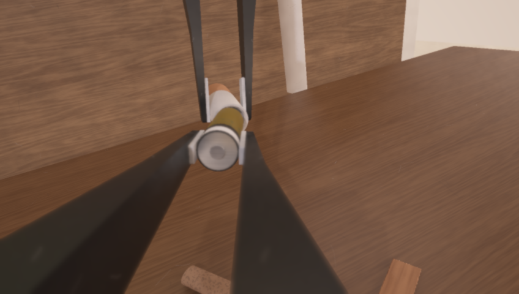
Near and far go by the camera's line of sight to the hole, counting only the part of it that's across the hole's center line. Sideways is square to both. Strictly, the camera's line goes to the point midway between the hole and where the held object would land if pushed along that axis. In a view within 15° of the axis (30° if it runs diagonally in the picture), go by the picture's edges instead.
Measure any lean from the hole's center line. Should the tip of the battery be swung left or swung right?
It should be swung left.
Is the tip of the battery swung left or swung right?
It's swung right.
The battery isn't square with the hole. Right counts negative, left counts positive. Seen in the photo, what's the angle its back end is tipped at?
9°
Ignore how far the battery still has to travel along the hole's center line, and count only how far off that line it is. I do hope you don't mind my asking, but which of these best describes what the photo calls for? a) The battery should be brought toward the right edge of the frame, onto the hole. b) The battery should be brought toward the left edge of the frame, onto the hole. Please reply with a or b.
a
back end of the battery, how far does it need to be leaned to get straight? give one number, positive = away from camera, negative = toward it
+15°
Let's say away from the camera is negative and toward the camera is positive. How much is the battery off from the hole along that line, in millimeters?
+3 mm
